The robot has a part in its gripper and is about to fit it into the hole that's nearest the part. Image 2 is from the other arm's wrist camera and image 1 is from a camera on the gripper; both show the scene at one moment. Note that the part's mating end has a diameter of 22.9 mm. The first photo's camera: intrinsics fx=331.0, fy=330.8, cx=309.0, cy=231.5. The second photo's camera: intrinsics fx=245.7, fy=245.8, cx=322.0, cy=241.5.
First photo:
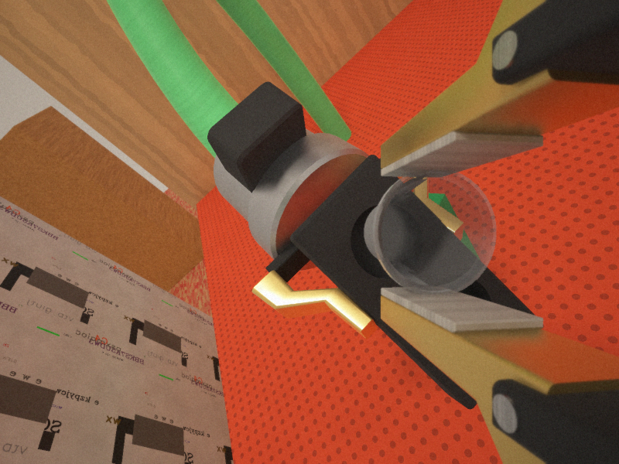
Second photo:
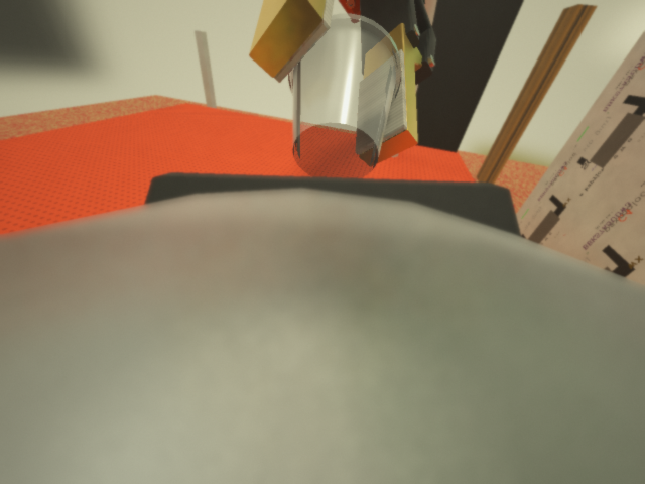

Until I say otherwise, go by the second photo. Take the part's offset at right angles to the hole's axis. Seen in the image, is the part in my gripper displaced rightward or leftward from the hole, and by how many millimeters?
Rightward, 3 mm

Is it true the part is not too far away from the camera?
Yes

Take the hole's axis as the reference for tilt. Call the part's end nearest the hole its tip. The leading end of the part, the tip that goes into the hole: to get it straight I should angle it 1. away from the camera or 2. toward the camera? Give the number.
1

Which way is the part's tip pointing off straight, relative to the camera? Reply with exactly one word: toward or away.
toward

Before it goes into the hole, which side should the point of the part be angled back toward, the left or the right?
It should be angled back toward the right.
